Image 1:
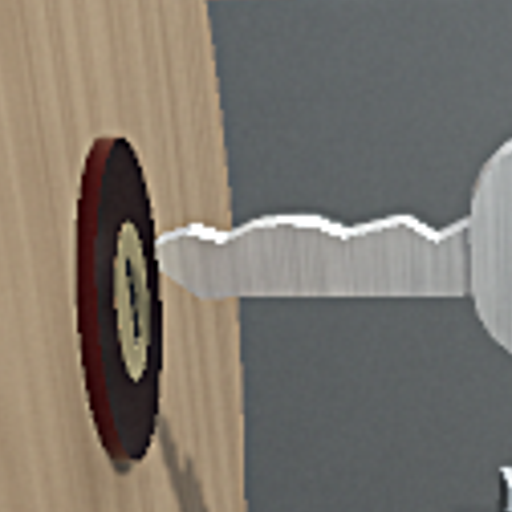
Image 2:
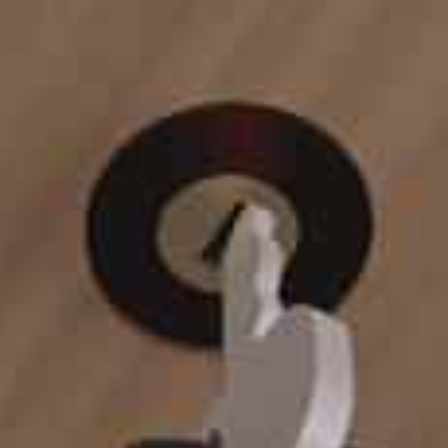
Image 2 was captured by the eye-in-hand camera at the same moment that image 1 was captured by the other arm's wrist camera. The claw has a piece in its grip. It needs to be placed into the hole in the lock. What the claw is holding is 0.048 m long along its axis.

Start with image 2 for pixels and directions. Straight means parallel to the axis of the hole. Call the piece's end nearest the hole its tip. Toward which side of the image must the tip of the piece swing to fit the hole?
Left
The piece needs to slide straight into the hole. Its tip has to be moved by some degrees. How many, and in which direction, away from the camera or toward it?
3 degrees, toward the camera.
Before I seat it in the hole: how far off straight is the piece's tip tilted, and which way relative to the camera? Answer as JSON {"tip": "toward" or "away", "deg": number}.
{"tip": "away", "deg": 3}
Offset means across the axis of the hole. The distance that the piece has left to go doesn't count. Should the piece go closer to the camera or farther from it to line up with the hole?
Farther
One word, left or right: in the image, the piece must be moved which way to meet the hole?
left
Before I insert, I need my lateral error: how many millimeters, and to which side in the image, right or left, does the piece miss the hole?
2.6 mm, right
